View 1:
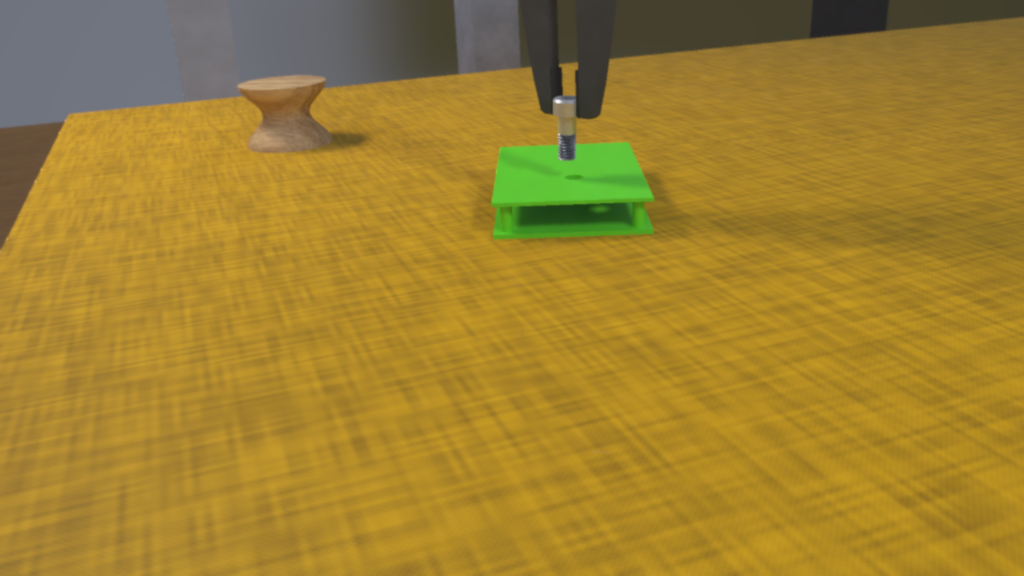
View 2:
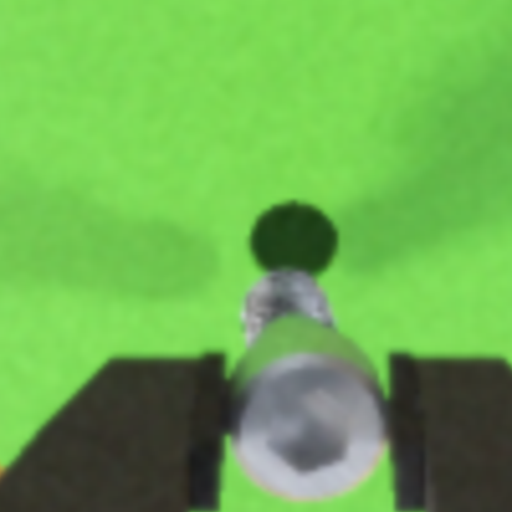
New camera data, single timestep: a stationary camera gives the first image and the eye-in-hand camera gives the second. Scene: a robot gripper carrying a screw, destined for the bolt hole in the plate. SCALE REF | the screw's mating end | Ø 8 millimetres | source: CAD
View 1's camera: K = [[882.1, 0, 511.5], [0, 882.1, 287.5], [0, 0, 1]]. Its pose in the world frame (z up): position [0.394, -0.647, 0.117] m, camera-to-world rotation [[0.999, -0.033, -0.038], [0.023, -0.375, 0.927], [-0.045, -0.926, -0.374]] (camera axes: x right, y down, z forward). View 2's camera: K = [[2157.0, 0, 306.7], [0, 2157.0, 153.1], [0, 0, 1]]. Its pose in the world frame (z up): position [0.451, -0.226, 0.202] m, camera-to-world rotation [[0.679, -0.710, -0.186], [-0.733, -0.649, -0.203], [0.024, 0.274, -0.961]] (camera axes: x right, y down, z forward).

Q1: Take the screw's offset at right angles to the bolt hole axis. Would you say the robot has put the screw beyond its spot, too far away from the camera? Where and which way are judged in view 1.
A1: No
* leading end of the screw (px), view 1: (566, 158)
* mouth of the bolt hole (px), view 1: (573, 177)
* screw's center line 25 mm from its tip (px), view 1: (567, 101)
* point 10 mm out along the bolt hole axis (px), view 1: (573, 154)
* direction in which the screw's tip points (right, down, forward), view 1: [0.02, 0.91, 0.42]
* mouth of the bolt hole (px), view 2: (293, 243)
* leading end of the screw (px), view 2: (285, 309)
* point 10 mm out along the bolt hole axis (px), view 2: (295, 279)
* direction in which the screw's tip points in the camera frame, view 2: [-0.08, -0.29, 0.95]
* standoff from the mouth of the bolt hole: 0.88 cm
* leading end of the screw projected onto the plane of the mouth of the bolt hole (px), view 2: (284, 276)
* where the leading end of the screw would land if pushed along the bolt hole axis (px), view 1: (567, 178)
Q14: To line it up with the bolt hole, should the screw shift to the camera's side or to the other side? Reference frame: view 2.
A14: the camera's side
